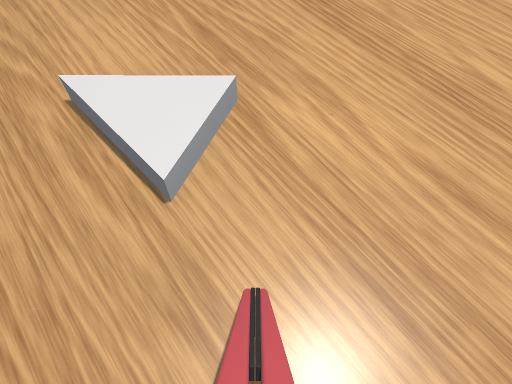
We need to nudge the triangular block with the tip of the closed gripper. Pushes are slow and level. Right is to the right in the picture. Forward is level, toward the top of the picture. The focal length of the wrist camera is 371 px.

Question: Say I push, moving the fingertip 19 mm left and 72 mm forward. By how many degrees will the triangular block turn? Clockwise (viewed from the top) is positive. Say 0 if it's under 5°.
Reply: -15

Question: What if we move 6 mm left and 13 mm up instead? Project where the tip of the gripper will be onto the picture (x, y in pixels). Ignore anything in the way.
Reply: (233, 276)

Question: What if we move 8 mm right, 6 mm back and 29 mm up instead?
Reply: (291, 275)
